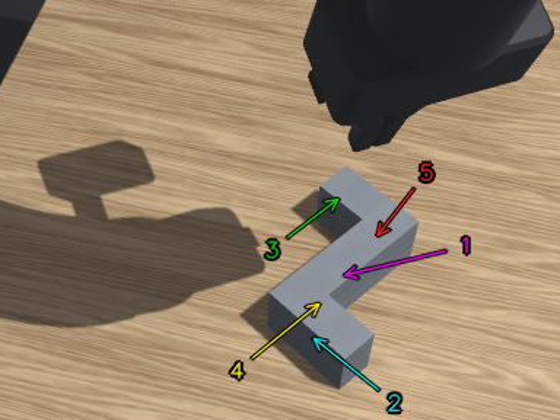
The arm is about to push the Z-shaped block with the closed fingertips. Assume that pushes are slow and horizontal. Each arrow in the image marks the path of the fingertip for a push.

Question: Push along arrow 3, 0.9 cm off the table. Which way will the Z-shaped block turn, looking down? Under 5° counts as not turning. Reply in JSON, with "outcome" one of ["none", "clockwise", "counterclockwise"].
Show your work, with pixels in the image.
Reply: The push goes from (287, 237) to (337, 199).
In the image, it goes mostly right.
The center of mass is at (343, 273). Projected to the push's height, it's at (341, 280).
The push's line passes above the center of mass.
Pushing right, above the center of mass, turns it clockwise.
Answer: {"outcome": "clockwise"}
